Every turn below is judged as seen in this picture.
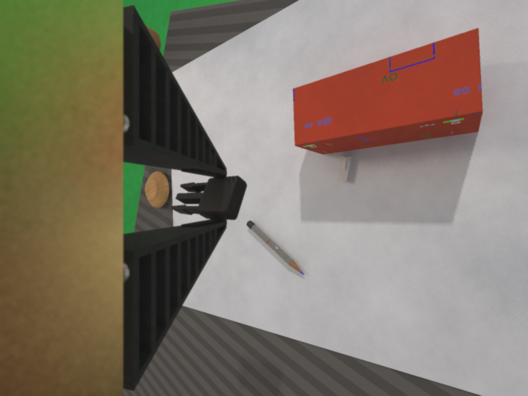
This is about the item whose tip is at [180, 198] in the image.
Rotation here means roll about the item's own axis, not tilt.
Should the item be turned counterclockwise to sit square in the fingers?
Yes
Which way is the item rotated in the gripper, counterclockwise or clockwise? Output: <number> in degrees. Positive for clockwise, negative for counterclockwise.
26.4
